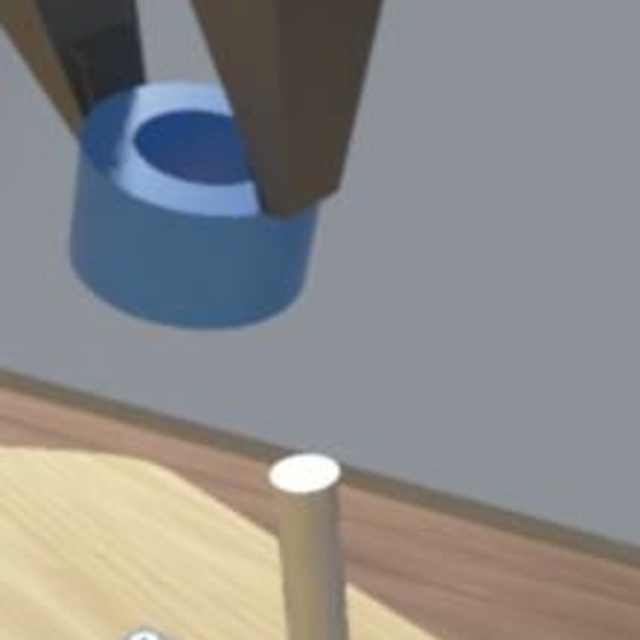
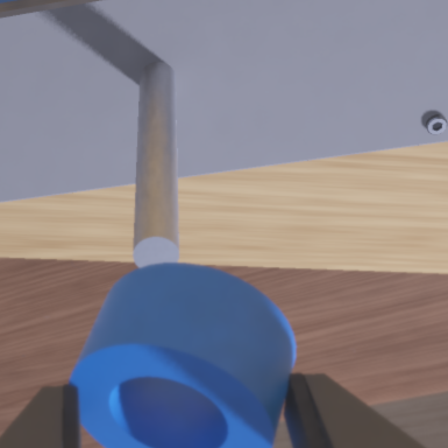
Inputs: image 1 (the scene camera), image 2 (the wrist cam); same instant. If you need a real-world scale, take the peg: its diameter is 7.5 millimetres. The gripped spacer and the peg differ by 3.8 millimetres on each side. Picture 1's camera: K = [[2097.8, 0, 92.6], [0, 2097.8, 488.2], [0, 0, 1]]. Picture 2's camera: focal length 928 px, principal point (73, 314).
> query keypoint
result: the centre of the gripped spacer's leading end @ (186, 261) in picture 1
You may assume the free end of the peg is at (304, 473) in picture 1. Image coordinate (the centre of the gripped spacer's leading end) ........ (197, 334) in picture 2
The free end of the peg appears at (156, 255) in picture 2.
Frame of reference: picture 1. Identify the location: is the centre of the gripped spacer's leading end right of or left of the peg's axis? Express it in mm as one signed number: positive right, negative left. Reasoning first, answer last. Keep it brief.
Leading end at (186, 261), peg at (304, 473)
Gap along the axis ≈ 28.2 mm
Pushed straight on, it lands at (211, 486)
Its miss has a component of 93.9 px left
Scale that way ≈ 8.75 px/mm
Offset = 93.9 / 8.75 = 10.7 mm
So: -10.7
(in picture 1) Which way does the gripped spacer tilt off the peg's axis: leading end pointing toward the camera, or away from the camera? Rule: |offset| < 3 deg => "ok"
away
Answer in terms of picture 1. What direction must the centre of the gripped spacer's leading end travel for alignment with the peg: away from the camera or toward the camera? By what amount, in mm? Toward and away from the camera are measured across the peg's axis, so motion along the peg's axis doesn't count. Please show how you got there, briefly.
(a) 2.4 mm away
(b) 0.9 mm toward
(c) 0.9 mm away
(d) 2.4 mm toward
Picture 1: leading end at (186, 261), peg at (304, 473)
Picture 2: leading end at (197, 334), peg at (156, 255)
Let g be the gap along the axis, d the offset away from picture 1's camera, and s the offset to the right in picture 1
s ≈ -10.7 mm
In picture 1 it looks 23.9 mm out along the axis: 0.87 g + 0.5 d + 0.01 s = 23.9
In picture 2 it looks 5.5 mm across the axis (right is positive): 0.81 d - 0.58 s = 5.5
Solving: g = 28.1 mm, d = -0.9 mm
So: c
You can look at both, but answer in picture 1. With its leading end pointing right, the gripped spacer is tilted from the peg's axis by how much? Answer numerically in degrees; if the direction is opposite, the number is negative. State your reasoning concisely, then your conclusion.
Leading end at (186, 261)
10 mm back along its center line: (199, 182)
If it were straight, that would be at (177, 174)
The difference has a component of 21.2 px right
At about 9.52 px/mm, that's 21.2 / 9.52 = 2.2 mm
Its tail end leans asin(2.2 / 10) = 13° that way, so its leading end points left
So: -13
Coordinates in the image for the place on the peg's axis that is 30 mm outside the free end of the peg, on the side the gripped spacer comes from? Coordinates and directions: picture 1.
(284, 232)
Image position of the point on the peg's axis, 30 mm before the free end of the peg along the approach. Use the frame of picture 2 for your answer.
(154, 391)
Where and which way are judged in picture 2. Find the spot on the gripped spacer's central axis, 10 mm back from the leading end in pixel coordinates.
(177, 391)
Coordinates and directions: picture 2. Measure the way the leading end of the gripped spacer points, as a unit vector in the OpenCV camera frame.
[0.34, -0.70, 0.63]
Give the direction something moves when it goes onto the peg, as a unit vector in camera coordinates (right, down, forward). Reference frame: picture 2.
[0.07, -0.67, 0.74]
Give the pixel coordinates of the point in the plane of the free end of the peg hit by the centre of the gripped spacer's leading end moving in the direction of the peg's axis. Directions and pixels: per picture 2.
(192, 208)
